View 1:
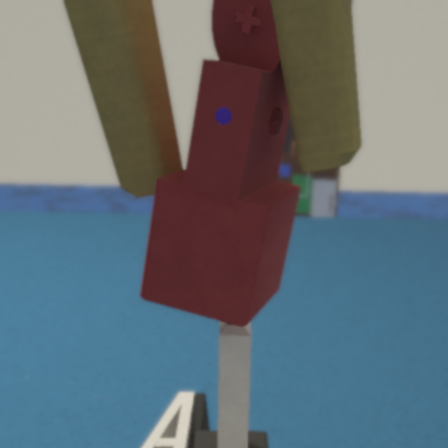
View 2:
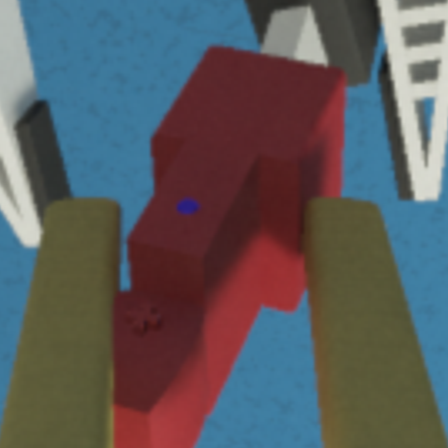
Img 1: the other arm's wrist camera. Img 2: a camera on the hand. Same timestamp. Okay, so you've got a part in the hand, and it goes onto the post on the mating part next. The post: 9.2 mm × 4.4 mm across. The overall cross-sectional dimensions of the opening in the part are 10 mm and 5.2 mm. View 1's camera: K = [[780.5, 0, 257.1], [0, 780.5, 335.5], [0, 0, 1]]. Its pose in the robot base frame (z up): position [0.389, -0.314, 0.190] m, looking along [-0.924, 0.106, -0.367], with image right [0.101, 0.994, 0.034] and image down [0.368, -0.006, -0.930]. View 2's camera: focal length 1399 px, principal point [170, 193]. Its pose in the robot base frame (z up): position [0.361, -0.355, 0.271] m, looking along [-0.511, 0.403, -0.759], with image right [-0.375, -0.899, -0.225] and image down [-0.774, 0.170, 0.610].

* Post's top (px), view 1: [235, 316]
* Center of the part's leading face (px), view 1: [213, 294]
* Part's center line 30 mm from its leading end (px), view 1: [255, 62]
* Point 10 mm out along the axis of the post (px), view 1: [236, 249]
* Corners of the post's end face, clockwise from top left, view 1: [227, 308], [242, 308], [243, 325], [227, 325]
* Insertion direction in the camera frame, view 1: [-0.03, 0.93, 0.37]
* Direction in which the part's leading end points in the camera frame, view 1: [-0.19, 0.92, 0.35]
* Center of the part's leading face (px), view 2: [276, 130]
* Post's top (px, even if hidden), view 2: [271, 147]
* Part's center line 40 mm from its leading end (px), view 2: [122, 419]
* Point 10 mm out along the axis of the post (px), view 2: [254, 205]
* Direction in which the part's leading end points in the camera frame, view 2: [0.37, -0.62, 0.69]
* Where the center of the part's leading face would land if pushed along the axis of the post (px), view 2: [284, 102]
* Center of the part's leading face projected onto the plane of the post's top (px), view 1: [213, 329]
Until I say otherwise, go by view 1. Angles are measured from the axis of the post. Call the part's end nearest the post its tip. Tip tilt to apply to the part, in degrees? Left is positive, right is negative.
-9°
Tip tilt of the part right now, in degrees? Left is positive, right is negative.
+9°
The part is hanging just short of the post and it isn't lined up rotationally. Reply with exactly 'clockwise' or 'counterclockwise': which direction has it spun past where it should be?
clockwise
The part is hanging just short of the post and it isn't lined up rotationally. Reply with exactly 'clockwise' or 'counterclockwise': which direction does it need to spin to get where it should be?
counterclockwise
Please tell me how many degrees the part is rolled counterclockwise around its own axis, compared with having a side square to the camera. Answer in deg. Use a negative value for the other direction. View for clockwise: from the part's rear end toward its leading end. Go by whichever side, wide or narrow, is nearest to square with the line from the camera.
-15
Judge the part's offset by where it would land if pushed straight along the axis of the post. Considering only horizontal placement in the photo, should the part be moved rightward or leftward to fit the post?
It should be moved rightward.
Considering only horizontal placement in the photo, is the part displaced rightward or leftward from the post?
It's displaced leftward.
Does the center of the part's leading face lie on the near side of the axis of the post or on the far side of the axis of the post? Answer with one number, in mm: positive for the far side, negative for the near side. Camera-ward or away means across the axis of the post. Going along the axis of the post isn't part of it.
-5.4
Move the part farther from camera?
Yes
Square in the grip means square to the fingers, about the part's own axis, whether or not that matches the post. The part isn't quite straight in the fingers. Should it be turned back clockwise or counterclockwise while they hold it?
It should be turned back clockwise, 3 degrees.
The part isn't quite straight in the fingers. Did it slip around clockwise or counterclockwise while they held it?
It slipped around counterclockwise, 3 degrees.
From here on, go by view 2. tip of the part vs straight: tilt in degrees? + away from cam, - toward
-4°
